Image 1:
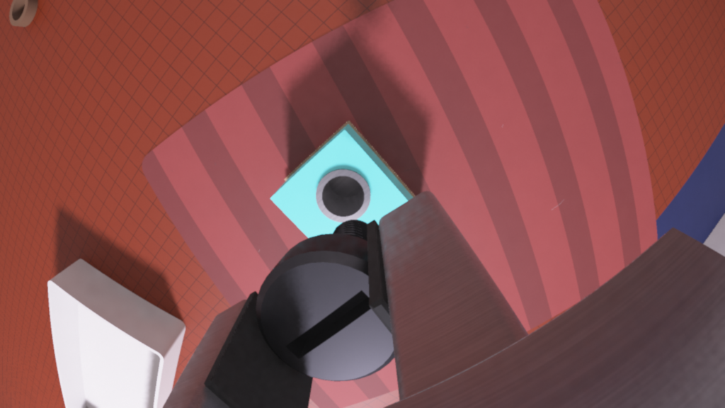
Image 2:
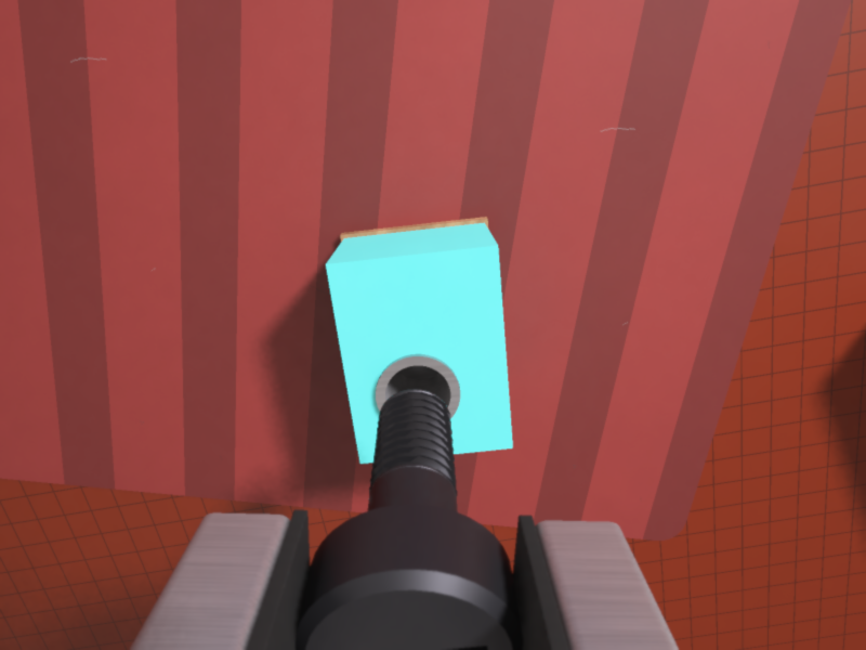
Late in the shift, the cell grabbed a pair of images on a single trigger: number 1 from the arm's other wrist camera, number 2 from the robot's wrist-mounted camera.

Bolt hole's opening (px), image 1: (343, 196)
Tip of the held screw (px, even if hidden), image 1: (354, 241)
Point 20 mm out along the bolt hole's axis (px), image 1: (340, 212)
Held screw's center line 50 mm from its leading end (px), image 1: (331, 315)
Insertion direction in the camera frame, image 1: [0.00, -0.30, 0.95]
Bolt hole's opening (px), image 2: (418, 395)
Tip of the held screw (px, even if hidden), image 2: (414, 418)
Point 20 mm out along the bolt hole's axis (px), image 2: (417, 433)
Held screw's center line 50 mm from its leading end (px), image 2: (410, 629)
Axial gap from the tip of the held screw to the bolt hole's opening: 29.4 mm
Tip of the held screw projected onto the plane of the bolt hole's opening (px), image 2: (416, 364)
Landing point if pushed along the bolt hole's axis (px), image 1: (356, 213)

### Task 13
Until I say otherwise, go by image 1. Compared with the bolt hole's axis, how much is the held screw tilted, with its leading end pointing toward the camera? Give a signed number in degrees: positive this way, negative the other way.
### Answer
-5

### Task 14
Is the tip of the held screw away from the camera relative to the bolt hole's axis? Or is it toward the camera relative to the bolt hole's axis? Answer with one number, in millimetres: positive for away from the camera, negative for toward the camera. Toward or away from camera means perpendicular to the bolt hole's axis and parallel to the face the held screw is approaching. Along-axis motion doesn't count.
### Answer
6.4

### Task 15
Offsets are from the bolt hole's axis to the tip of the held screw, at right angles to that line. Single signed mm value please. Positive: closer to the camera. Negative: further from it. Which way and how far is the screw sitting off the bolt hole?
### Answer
-6.4

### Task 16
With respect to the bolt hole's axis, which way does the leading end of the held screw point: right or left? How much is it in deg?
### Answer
Right, 5°

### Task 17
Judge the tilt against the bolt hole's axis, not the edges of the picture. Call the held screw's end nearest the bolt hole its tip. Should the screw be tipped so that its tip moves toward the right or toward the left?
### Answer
Its tip should move toward the left.

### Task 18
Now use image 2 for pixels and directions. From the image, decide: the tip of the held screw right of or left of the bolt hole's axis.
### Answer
Left

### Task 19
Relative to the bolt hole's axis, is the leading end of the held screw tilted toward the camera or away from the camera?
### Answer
Toward

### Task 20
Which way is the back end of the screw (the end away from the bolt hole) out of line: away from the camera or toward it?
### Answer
Away from the camera
